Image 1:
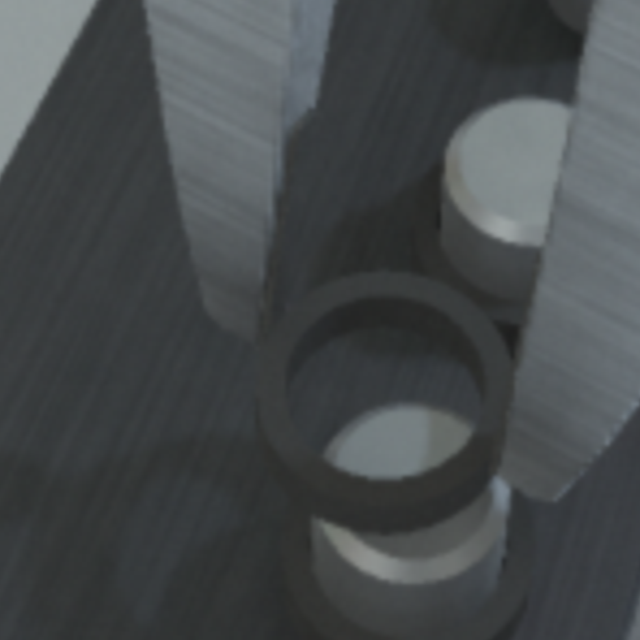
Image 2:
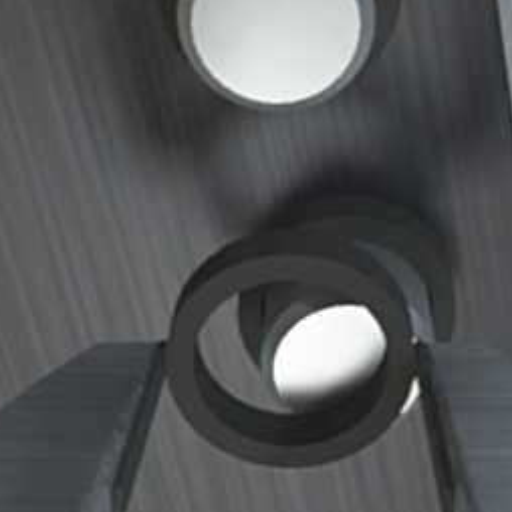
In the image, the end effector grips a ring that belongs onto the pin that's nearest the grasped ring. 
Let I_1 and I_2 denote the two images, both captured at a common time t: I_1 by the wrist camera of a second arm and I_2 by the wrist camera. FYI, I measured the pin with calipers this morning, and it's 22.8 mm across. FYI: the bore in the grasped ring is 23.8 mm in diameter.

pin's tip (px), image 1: [413, 482]
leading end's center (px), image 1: [383, 415]
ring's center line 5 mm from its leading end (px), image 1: [385, 392]
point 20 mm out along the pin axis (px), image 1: [420, 389]
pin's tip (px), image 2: [349, 371]
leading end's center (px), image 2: [292, 335]
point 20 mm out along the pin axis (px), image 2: [352, 471]
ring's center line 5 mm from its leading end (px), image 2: [291, 357]
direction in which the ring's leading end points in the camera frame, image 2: [-0.03, -0.38, 0.93]
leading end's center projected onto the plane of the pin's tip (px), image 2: [292, 334]
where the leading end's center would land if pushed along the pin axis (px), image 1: [383, 416]
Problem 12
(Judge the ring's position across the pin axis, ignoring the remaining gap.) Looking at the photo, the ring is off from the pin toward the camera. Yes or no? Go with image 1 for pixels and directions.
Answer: No
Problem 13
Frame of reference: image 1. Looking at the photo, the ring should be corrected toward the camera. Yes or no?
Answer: Yes
